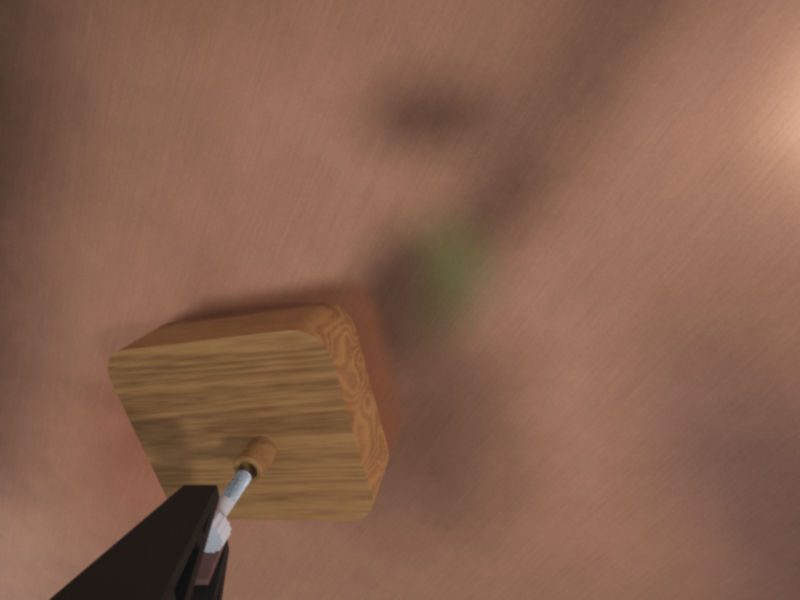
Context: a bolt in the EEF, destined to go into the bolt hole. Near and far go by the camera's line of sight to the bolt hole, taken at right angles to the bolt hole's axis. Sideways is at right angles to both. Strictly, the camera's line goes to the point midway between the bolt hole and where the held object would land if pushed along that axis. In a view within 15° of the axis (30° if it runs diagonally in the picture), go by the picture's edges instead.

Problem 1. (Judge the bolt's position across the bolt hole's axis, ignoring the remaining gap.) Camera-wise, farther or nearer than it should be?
Farther
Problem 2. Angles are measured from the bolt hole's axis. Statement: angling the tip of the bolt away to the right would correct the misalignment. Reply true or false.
true
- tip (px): (244, 475)
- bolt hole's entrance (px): (247, 470)
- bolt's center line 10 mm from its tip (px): (227, 500)
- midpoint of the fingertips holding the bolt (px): (207, 518)
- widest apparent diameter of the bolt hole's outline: 19 px
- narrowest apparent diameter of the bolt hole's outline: 13 px
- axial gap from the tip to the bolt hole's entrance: 1.4 mm
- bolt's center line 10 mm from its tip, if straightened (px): (226, 500)
